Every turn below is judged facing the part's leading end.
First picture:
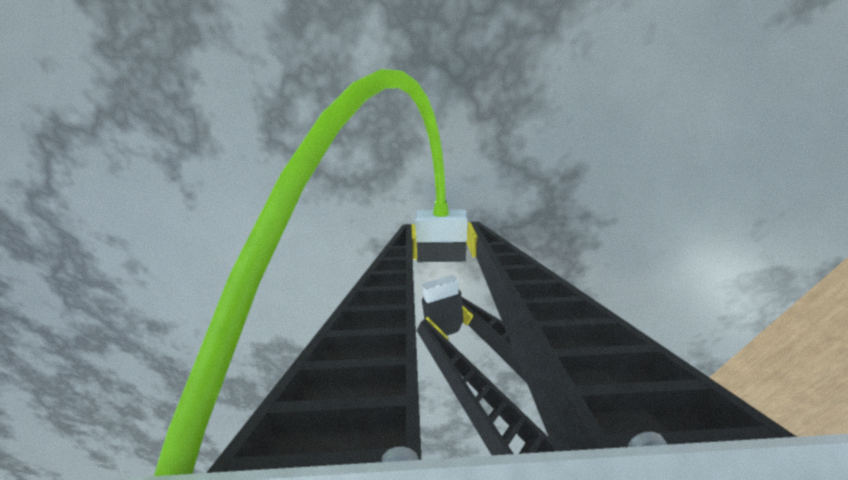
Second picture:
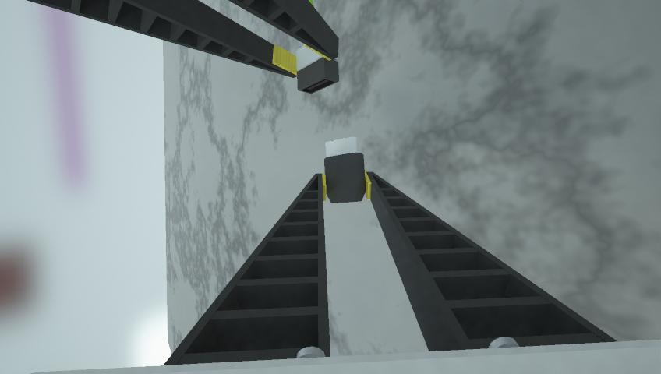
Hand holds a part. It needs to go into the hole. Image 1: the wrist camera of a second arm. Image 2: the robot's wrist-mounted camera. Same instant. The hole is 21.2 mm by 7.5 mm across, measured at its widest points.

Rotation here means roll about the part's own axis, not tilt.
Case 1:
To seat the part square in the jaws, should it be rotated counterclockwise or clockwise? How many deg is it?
29° counterclockwise
